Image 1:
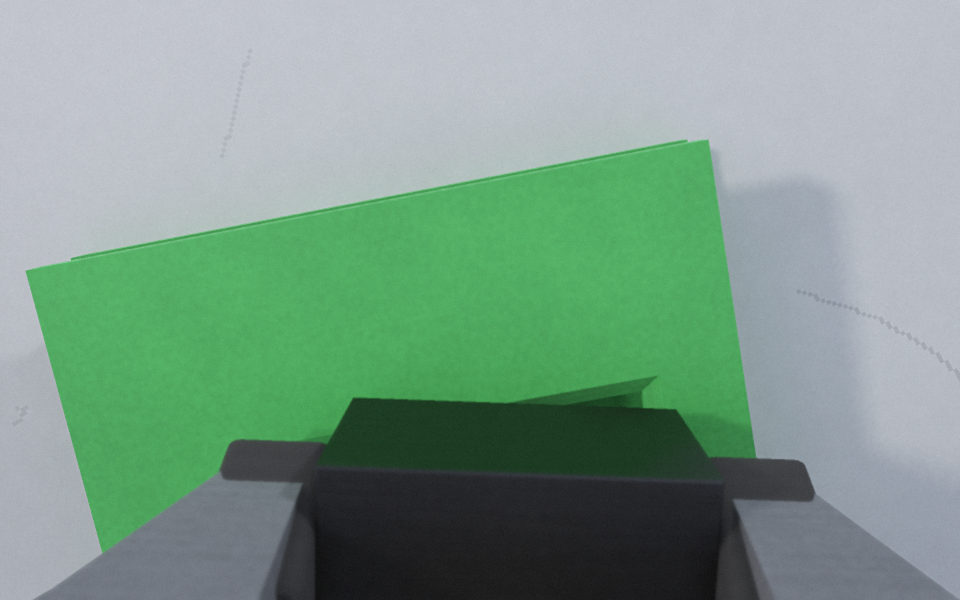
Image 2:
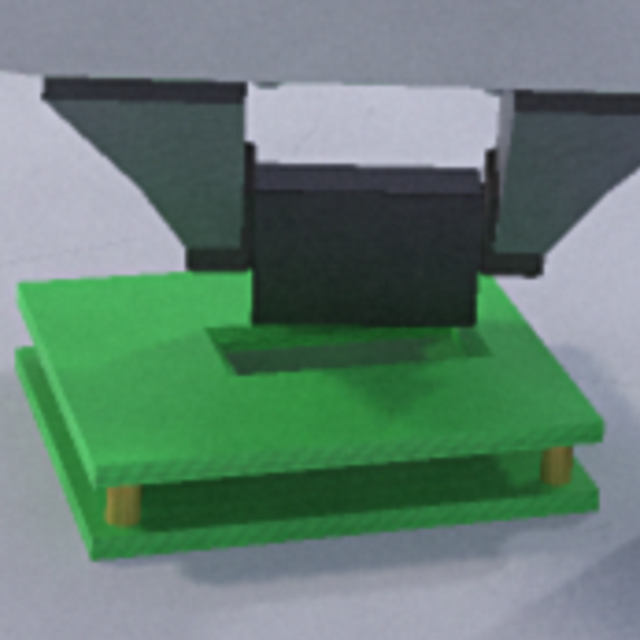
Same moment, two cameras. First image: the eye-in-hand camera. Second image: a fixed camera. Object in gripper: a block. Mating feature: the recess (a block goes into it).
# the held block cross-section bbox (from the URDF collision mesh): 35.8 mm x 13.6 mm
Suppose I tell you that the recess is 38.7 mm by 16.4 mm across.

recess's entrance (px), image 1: [491, 491]
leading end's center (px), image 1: [512, 460]
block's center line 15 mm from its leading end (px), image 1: [514, 512]
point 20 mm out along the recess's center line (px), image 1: [491, 568]
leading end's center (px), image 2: [363, 311]
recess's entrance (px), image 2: [349, 342]
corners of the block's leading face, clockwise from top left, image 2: [251, 294], [471, 297], [476, 328], [250, 325]
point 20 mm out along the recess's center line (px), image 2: [355, 225]
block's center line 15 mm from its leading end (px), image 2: [367, 224]
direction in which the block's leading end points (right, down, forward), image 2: [-0.10, 0.96, 0.24]
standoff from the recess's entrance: 3.3 mm
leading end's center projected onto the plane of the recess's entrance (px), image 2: [362, 330]
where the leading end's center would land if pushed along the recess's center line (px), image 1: [511, 451]
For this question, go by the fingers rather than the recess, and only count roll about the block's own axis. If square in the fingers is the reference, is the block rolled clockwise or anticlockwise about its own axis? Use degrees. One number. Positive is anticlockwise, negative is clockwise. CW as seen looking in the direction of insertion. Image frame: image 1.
0.0
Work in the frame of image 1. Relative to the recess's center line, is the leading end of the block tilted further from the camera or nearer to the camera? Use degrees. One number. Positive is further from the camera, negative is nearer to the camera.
0.0
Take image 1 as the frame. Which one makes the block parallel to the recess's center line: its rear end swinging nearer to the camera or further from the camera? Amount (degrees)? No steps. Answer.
0.0°
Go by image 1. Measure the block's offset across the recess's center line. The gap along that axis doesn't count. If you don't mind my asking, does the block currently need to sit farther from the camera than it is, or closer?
farther
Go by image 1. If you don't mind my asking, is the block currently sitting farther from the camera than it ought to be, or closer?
closer
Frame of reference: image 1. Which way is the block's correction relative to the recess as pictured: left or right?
Left
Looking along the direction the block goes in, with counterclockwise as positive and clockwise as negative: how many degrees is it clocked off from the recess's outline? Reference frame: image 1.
-12.8°
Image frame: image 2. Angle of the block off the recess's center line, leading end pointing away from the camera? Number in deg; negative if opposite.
0.0
